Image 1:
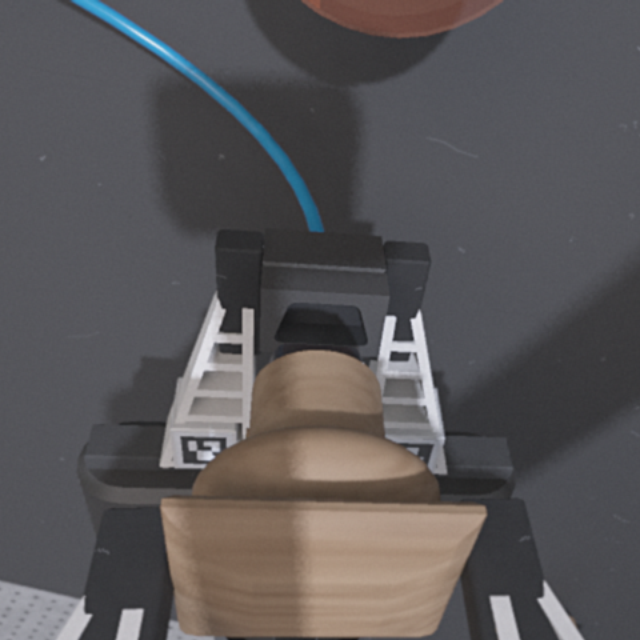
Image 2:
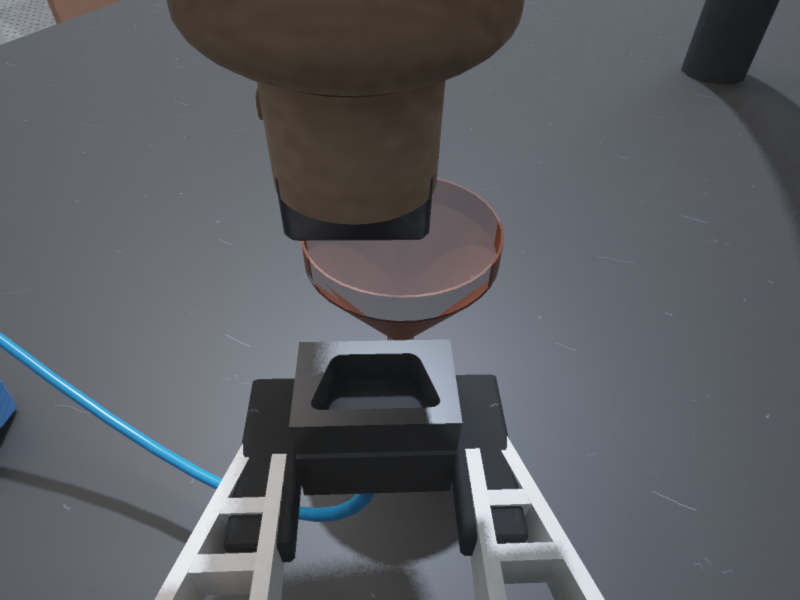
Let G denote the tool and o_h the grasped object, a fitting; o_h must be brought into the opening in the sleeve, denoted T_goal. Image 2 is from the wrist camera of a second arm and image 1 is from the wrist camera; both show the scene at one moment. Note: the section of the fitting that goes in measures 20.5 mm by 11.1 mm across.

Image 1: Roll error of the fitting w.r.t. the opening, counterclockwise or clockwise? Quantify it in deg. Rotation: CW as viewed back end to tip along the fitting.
0°
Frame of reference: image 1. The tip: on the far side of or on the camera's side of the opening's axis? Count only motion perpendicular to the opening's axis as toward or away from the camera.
Camera's side
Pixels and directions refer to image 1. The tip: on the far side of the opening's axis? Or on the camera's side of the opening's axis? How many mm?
Camera's side, 11.1 mm
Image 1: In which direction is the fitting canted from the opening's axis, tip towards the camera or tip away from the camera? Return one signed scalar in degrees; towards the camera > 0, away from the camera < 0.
2
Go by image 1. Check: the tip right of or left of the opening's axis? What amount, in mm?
Left, 1.4 mm
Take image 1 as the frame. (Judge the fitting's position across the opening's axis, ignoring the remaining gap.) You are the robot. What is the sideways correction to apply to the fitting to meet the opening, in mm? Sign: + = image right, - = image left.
+1.4 mm
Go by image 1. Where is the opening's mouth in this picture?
[322, 324]
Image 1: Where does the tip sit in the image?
[316, 366]
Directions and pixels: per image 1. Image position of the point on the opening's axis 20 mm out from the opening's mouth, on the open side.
[324, 390]
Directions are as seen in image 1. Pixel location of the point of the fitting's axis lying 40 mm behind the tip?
[318, 563]
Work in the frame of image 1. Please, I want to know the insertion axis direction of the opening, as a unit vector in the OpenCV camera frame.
[-0.06, -0.72, 0.69]
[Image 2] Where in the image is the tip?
[357, 217]
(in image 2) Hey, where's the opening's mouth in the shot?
[375, 379]
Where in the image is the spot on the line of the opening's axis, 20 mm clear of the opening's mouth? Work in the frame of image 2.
[374, 292]
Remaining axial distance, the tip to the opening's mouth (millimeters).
24.9 mm
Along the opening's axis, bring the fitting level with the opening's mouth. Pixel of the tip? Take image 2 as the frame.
[362, 331]
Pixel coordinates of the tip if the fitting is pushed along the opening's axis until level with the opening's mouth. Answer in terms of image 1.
[315, 282]
